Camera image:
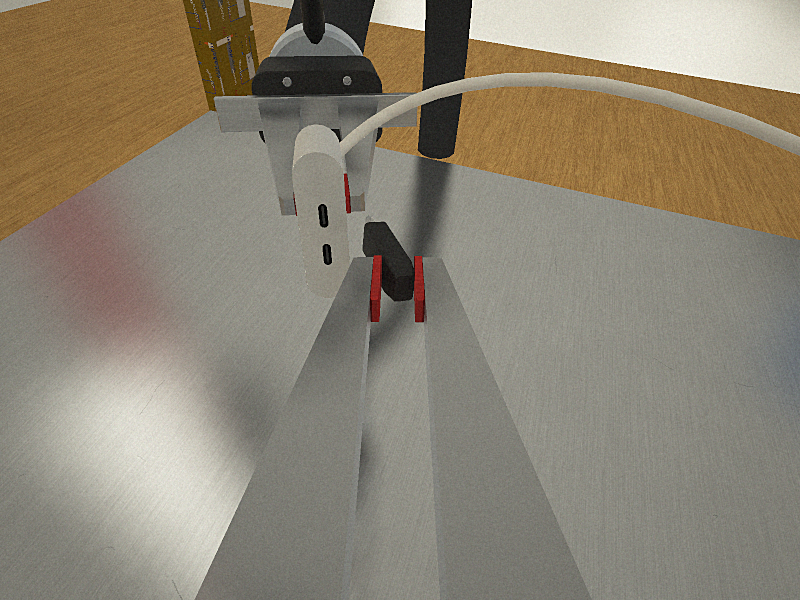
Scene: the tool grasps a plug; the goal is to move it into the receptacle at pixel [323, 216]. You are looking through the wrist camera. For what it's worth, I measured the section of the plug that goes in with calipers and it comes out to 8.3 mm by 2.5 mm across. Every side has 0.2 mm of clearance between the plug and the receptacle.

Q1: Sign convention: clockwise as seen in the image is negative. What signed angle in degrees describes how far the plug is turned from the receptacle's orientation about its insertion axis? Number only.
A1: -7
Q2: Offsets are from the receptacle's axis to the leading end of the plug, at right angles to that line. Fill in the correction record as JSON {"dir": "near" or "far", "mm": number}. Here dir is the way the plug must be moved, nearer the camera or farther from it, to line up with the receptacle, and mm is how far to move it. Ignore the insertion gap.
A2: {"dir": "near", "mm": 4}
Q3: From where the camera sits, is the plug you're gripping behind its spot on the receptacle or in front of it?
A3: Behind
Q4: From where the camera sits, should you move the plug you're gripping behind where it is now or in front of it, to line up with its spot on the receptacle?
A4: In front
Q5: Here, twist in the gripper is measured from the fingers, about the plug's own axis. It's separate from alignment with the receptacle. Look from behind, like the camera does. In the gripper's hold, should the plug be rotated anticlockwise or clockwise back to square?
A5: It should be rotated anticlockwise by 7 degrees.
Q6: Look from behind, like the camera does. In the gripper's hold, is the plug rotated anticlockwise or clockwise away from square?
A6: It's rotated clockwise by 7 degrees.
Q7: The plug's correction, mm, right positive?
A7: -14 mm
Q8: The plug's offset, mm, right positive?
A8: 14 mm
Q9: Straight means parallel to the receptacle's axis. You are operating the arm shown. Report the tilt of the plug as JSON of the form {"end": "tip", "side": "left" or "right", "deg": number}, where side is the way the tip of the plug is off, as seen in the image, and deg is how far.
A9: {"end": "tip", "side": "left", "deg": 10}
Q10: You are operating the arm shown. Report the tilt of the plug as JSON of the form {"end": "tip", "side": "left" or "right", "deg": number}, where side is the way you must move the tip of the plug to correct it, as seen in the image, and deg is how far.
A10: {"end": "tip", "side": "right", "deg": 10}
